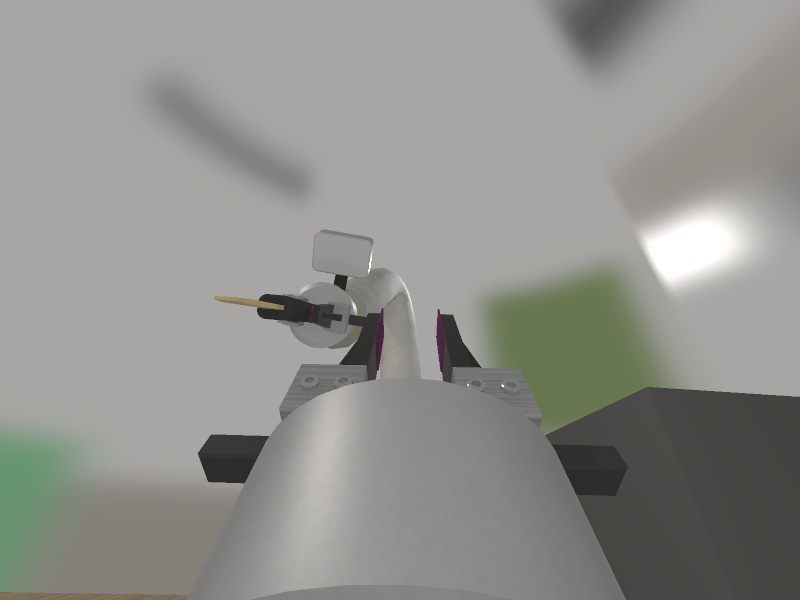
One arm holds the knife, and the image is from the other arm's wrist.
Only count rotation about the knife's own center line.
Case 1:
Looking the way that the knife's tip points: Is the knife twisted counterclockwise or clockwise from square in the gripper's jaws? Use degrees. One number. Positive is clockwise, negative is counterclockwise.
+4
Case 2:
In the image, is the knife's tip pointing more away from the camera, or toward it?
Toward
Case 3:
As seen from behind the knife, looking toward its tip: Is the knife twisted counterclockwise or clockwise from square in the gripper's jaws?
Clockwise
